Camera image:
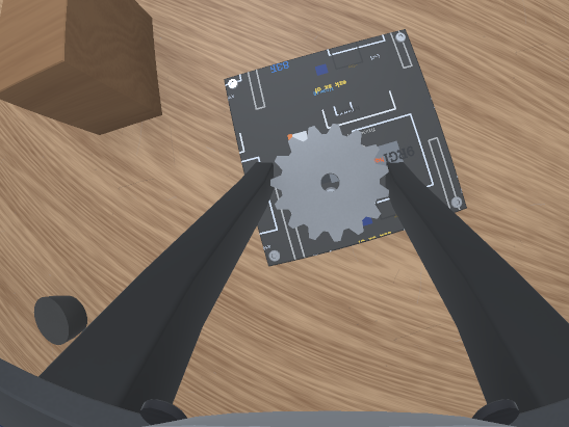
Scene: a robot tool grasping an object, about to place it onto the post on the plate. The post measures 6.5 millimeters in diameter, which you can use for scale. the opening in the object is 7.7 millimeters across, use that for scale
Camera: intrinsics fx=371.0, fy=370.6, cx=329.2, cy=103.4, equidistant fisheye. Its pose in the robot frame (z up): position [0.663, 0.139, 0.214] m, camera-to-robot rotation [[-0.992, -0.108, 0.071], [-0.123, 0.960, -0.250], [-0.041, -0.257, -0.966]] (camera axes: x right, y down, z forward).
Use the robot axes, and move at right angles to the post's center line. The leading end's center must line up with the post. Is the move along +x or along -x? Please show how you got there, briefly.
Move right ≈ 0.2 mm, along [-0.99, -0.12, 0.00]
Move down in the image ≈ 4.9 mm, along [-0.12, 0.99, 0.00]
x: 0.2 × -0.99 + 4.9 × -0.12 = -0.8 mm
=> -x
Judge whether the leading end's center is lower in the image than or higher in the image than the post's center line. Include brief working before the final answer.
Leading end at (330, 182), post at (331, 194)
Gap along the axis ≈ 3.9 mm
Pushed straight on, it lands at (330, 183)
Its miss has a component of 11.3 px up in the image
Scale that way ≈ 2.29 px/mm
Offset = 11.3 / 2.29 = 4.9 mm
=> Higher
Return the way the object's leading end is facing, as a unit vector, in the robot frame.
[0.04, -0.03, -1.00]
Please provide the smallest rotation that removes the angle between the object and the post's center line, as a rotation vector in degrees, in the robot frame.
[2, 3, 0]
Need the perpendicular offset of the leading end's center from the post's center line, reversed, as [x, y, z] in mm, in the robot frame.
[-0.9, 4.9, 0.0]
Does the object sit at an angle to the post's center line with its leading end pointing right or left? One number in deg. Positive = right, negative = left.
-2
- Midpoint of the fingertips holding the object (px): (329, 176)
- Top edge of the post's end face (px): (331, 188)
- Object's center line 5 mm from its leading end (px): (330, 182)
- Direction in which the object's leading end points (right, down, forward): [0.00, 0.22, 0.97]
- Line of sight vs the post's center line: 2°
